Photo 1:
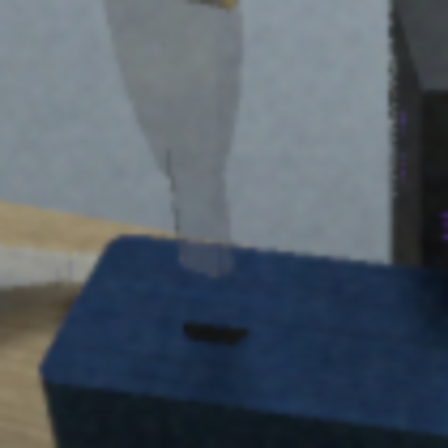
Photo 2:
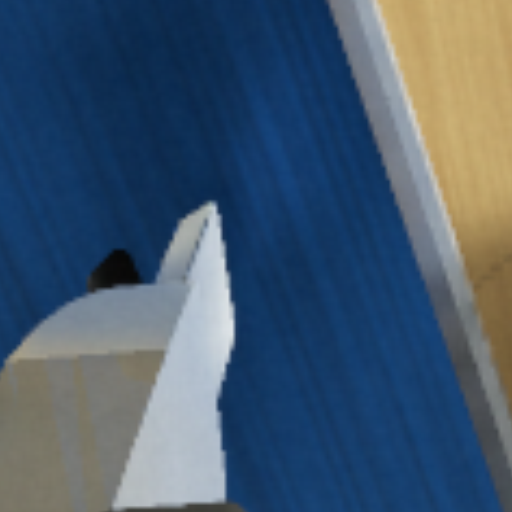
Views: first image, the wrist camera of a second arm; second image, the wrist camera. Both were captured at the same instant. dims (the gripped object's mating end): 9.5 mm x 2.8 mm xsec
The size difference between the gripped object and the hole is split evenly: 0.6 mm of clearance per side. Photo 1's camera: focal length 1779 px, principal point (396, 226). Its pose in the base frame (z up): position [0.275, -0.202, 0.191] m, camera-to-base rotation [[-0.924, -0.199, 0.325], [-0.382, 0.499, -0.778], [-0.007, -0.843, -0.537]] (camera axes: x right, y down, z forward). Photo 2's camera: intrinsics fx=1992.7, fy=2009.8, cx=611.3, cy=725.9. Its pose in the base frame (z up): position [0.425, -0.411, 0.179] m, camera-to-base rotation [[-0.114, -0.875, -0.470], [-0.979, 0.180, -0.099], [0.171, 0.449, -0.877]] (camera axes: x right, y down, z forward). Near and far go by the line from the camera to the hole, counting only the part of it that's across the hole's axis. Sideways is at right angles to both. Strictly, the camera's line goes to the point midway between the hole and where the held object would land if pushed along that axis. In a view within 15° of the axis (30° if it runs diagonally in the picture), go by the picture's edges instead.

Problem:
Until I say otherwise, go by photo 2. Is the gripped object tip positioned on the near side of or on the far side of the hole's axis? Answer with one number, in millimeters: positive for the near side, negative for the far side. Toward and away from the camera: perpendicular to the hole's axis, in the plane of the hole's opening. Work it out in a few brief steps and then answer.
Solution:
Photo 2: leading end at (206, 269), hole at (130, 322)
Photo 1: leading end at (204, 267), hole at (214, 334)
Let g be the gap along the axis, d the offset away from photo 2's camera, and s the offset to the right in photo 2
s ≈ 3.6 mm
In photo 2 it looks -5.6 mm out along the axis: 0.33 g + 0.94 d - 0.03 s = -5.6
In photo 1 it looks 10.4 mm out along the axis: 0.76 g - 0.59 d + 0.29 s = 10.4
Solving: g = 6.1 mm, d = -8.0 mm
Answer: +8.0
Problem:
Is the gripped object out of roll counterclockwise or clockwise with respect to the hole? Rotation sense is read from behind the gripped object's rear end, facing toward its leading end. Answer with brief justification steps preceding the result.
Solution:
Across its leading end, its midline runs from (187, 271) to (225, 268)
Matched to the hole, that would run from (188, 275) to (224, 263)
So it's rolled about 13° clockwise
Answer: clockwise
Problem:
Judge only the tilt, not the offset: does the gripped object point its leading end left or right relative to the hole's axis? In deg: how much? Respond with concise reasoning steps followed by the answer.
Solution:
Leading end at (206, 269)
30 mm back along its center line: (155, 417)
If it were straight, that would be at (155, 417)
The difference has a component of 0.0 px right
At about 18.18 px/mm, that's 0.0 / 18.18 = 0.0 mm
Its rear end leans asin(0.0 / 30) = 0° that way
Answer: 0°
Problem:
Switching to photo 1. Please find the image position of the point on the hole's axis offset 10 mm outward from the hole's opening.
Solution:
(208, 284)
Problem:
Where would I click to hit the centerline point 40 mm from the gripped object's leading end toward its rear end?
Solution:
(177, 48)
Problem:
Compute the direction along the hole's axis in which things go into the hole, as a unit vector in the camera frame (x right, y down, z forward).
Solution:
[0.03, 0.79, 0.61]
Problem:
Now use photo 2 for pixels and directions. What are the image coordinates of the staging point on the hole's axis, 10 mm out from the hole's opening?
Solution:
(111, 366)
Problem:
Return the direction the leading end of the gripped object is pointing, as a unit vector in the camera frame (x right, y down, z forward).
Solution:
[-0.08, -0.48, 0.87]
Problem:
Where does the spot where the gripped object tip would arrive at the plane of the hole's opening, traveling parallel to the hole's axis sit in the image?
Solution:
(214, 245)
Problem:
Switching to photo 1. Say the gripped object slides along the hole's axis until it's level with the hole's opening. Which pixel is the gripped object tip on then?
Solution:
(208, 298)
